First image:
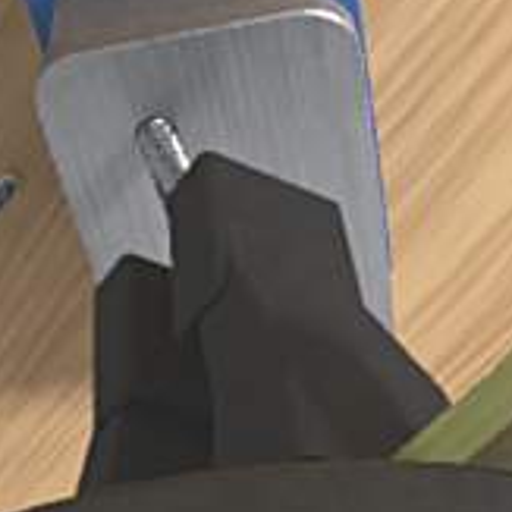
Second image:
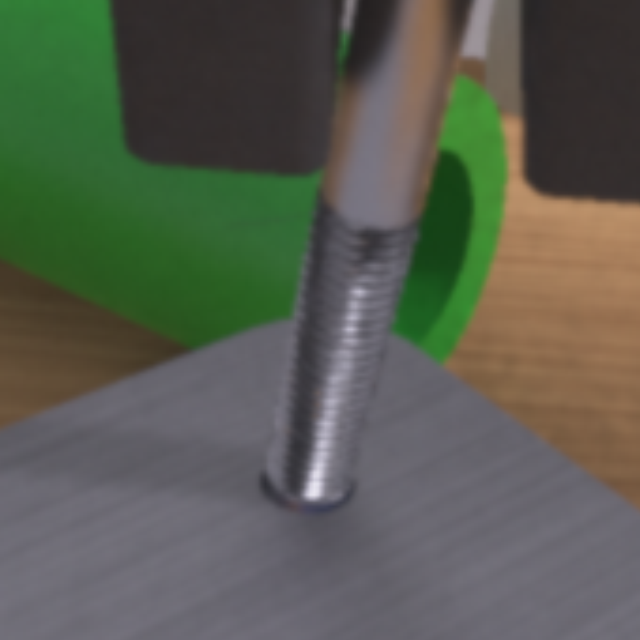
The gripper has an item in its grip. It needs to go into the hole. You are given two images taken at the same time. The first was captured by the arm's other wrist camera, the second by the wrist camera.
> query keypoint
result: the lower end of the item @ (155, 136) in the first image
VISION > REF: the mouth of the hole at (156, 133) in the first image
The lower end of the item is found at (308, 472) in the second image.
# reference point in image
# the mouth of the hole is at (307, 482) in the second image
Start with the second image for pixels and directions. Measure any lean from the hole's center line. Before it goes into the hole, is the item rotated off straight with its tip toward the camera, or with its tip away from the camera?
It's rotated with its tip away from the camera.
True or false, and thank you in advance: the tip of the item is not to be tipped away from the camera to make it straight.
True
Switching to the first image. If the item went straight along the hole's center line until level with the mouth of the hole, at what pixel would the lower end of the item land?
(155, 133)
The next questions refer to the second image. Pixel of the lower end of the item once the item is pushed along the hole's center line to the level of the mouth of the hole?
(308, 482)
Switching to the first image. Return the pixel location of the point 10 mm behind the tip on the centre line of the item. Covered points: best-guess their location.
(171, 173)
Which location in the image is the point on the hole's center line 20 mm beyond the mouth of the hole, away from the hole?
(156, 221)
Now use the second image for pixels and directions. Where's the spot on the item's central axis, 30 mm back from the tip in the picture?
(395, 86)
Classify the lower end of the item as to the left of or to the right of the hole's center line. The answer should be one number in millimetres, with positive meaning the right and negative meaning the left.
0.1
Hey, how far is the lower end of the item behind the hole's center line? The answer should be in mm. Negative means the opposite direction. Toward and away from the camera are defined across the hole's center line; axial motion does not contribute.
0.1
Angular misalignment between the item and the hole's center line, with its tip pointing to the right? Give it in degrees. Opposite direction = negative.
-9
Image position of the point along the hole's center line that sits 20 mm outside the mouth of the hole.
(303, 208)
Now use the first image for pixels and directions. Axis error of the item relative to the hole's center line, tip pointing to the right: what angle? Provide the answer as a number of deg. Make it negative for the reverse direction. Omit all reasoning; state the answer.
-13
